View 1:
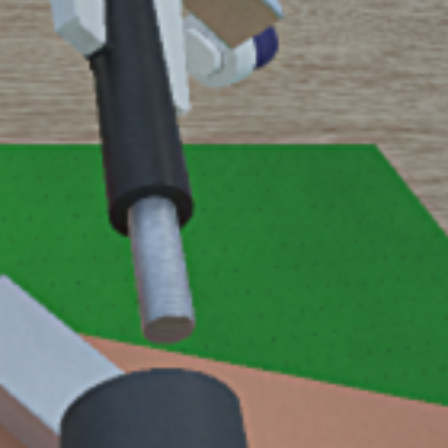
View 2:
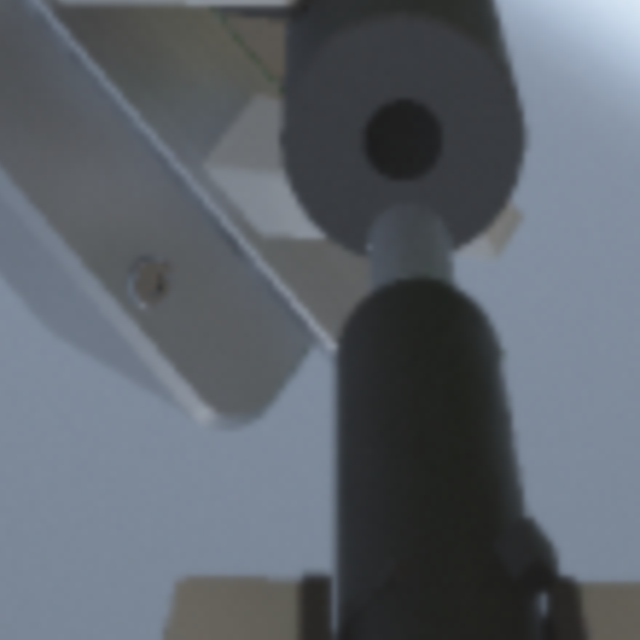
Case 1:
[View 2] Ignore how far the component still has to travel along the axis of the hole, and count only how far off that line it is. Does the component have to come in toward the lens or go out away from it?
in

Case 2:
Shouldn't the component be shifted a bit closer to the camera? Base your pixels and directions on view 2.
Yes

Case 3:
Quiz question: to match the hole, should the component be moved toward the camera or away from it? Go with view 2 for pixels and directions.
Toward it
